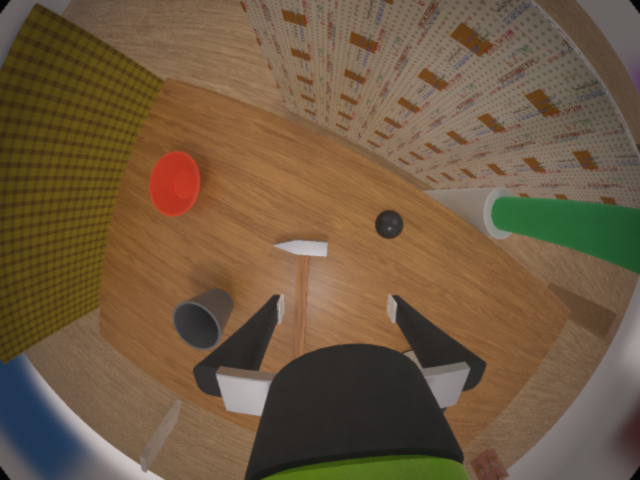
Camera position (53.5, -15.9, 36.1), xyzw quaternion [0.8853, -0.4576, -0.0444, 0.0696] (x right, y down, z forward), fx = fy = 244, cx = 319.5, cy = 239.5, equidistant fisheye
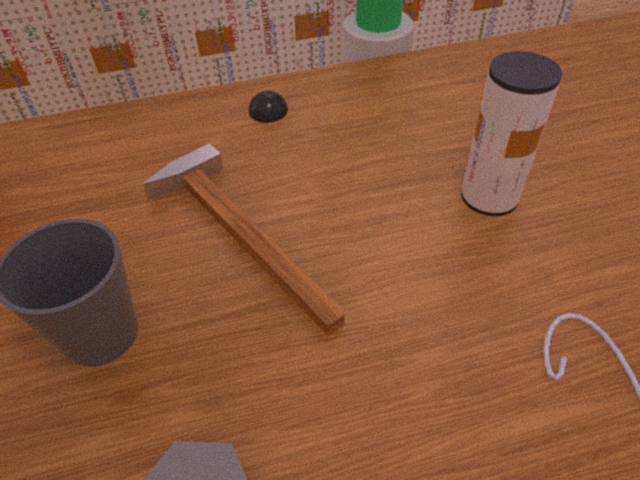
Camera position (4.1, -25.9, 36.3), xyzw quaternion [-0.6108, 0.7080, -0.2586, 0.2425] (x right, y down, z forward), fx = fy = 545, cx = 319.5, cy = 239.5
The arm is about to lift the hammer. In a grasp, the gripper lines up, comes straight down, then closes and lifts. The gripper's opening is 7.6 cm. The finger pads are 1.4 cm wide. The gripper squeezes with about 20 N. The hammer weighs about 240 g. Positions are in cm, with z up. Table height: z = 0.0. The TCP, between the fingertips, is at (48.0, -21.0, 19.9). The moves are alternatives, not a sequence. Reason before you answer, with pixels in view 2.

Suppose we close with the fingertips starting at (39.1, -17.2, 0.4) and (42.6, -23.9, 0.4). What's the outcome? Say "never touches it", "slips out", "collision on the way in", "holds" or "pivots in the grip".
Open fingertips: (183, 229) and (255, 194)
Their height above the table: 0.4 cm
Way in: clear.
The fingers overlap it by 1.2 cm from their tips.
Width at the pads: 1.8 cm
Once gripped, the pads press on it head-on.
Weight: about 240 g
Center of mass: (198, 180), 4.4 cm horizontally from the middle of where it's gripped
The pads can hold that.
Answer: holds

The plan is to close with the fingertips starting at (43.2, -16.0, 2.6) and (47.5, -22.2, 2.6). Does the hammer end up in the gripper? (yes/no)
Open fingertips: (165, 182) and (232, 145)
Their height above the table: 2.6 cm
Way in: clear.
Between the pads: nothing. They close 0.5 cm short of it.
Answer: no

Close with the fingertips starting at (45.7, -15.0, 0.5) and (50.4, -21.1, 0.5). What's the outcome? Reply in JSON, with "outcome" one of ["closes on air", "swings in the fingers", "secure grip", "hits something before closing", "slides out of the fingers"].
Open fingertips: (162, 181) and (223, 144)
Their height above the table: 0.5 cm
Way in: a finger hits the hammer at (159, 170).
Answer: {"outcome": "hits something before closing"}

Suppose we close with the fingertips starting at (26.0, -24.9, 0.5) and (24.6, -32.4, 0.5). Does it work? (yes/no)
Open fingertips: (280, 340) and (381, 344)
Their height above the table: 0.5 cm
Way in: clear.
Between the pads: nothing. They close 0.2 cm to the side of it.
Answer: no

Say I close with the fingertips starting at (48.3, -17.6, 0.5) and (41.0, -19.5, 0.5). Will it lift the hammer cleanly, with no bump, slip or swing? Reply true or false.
Open fingertips: (189, 161) and (208, 209)
Their height above the table: 0.5 cm
Way in: a finger hits the hammer at (208, 203).
Answer: false
